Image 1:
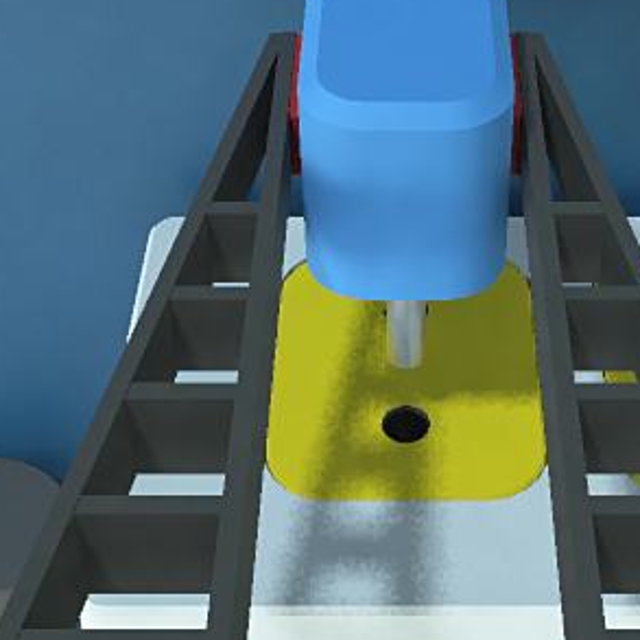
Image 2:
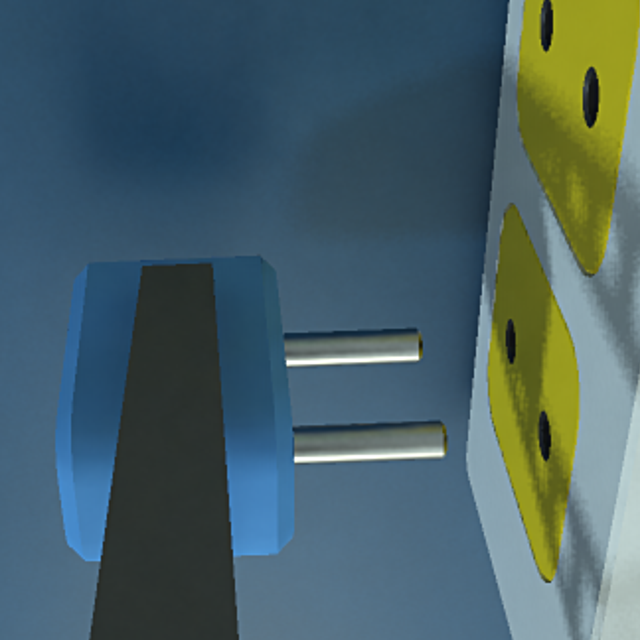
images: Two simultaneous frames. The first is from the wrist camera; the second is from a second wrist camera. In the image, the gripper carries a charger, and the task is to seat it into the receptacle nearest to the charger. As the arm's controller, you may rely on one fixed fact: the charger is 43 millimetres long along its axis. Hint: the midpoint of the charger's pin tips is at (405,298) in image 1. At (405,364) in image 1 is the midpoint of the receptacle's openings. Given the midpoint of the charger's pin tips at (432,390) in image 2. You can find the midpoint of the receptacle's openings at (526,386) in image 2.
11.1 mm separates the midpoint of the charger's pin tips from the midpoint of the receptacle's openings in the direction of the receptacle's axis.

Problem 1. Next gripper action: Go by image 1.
It's lined up and straight, so push it straight in.
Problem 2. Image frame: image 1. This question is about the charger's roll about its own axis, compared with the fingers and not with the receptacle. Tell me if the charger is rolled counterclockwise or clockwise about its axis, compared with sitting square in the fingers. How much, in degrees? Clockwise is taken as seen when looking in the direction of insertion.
0.0°
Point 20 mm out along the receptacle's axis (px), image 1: (405,242)
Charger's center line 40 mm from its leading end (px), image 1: (405,15)
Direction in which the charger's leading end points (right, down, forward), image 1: [0.00, 0.81, 0.58]
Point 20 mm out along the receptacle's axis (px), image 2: (356,393)
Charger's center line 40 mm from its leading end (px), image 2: (94,403)
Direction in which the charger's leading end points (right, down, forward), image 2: [1.00, -0.04, -0.03]
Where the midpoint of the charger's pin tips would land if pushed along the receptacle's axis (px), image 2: (526,386)
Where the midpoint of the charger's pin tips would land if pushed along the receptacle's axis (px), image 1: (405,364)
